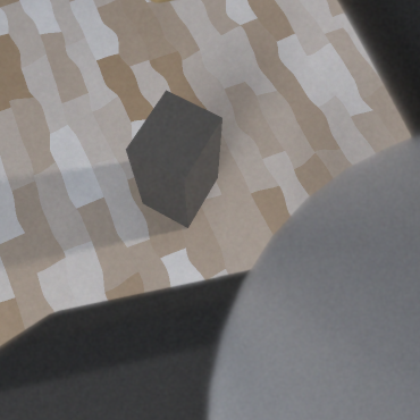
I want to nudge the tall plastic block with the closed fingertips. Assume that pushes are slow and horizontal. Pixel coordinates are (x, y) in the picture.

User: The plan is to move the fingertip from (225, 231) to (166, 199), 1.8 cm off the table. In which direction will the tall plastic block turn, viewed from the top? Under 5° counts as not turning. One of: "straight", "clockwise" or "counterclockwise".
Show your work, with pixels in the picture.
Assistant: In the picture, it goes mostly left.
The center of mass is at (178, 165). Projected to the push's height, it's at (179, 176).
The push's line passes below the center of mass.
Pushing left, below the center of mass, turns it clockwise.
Answer: clockwise
